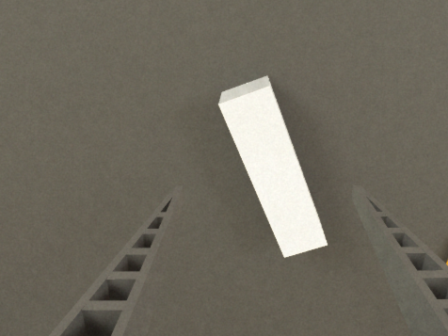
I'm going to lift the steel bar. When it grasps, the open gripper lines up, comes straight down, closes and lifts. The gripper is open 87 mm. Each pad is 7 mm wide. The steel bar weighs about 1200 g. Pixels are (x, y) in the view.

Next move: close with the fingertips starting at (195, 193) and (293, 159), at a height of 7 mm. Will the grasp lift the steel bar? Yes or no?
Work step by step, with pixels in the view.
Way in: a finger hits the steel bar at (299, 168).
Answer: No
